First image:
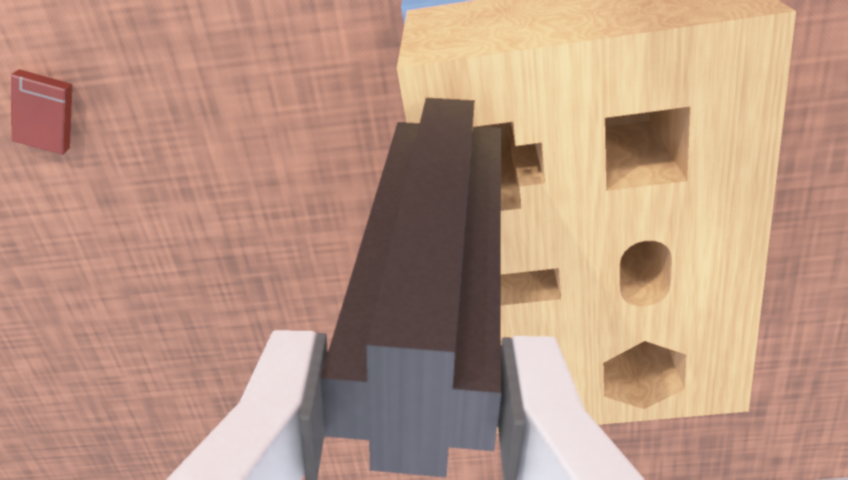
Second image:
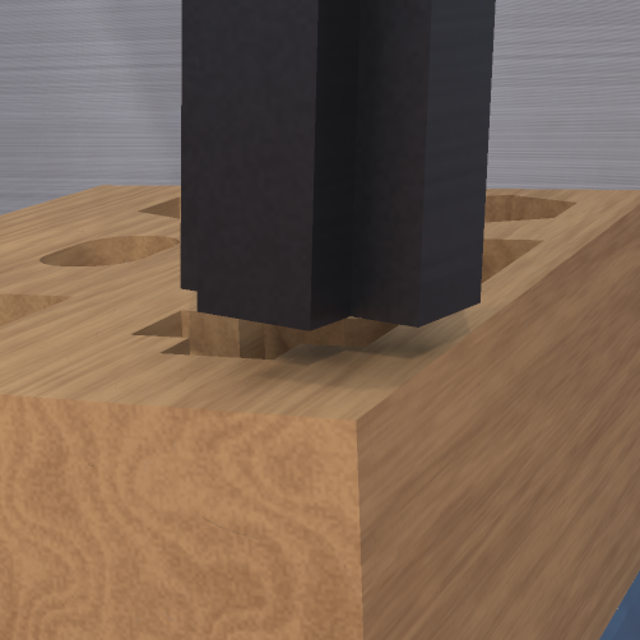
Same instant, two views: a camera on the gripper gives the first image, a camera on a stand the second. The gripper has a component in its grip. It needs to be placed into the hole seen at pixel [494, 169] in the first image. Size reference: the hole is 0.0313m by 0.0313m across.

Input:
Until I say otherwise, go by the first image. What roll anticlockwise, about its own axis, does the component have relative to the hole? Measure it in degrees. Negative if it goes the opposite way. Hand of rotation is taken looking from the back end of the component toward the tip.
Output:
-10
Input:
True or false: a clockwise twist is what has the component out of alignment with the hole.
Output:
True
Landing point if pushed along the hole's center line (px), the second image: x=330, y=357
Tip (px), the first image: x=447, y=146
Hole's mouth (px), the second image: x=267, y=327
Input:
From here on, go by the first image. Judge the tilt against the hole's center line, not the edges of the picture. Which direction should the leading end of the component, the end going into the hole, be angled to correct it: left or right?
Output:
left
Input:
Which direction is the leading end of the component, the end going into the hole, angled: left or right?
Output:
right
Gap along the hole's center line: 7.3 mm
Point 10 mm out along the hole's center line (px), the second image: x=264, y=248
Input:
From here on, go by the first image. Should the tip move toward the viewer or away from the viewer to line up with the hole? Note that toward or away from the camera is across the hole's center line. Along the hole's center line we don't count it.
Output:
Away
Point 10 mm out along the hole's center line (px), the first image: x=496, y=183
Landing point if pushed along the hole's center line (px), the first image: x=447, y=137
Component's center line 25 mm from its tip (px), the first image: x=442, y=185
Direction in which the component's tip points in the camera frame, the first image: [0.09, -0.54, 0.84]
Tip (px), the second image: x=327, y=295
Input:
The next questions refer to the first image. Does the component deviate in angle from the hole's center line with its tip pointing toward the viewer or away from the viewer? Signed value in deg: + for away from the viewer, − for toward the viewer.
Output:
0
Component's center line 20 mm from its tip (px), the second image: x=332, y=119
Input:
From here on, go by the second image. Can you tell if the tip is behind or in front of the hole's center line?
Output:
In front
